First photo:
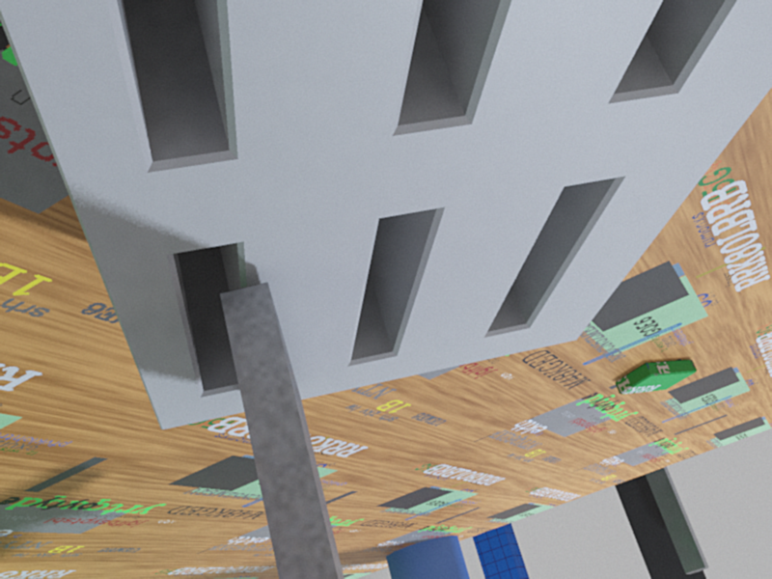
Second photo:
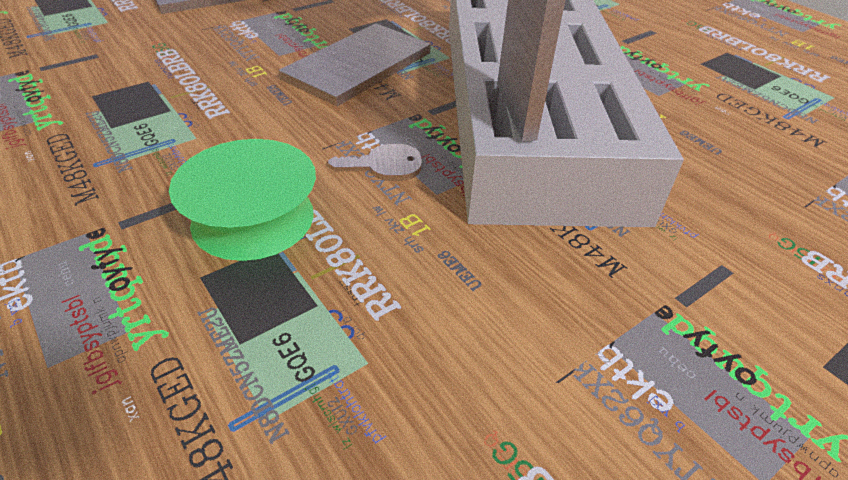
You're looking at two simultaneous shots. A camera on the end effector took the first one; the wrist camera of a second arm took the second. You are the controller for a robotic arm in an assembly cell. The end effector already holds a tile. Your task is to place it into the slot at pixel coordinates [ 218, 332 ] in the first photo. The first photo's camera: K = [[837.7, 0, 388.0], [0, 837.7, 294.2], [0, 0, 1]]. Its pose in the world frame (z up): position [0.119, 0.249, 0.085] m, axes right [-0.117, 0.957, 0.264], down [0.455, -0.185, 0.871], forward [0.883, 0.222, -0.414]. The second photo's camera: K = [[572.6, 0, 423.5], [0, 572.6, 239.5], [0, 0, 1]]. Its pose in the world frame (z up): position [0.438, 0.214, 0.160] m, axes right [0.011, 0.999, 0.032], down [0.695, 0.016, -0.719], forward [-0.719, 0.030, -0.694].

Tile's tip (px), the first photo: (266, 352)
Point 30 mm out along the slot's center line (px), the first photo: (262, 548)
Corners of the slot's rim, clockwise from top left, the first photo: (173, 256), (238, 245), (249, 385), (204, 395)
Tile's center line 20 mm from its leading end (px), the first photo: (296, 484)
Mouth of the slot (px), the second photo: (498, 106)
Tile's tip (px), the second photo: (515, 110)
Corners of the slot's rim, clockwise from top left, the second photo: (484, 79), (501, 79), (513, 136), (494, 136)
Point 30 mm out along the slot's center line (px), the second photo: (507, 37)
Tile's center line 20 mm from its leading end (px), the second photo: (523, 65)
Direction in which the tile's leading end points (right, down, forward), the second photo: [-0.03, 0.72, 0.69]
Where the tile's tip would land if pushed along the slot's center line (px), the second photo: (515, 114)
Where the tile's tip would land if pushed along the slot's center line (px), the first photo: (264, 341)
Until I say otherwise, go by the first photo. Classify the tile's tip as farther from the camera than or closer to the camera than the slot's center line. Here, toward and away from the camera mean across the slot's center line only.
Farther
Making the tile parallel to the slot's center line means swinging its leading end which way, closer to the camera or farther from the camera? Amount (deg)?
0°
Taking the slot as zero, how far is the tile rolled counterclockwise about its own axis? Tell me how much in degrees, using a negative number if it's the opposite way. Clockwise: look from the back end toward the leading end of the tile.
+7
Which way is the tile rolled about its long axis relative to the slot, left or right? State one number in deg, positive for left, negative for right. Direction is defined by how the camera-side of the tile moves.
+7
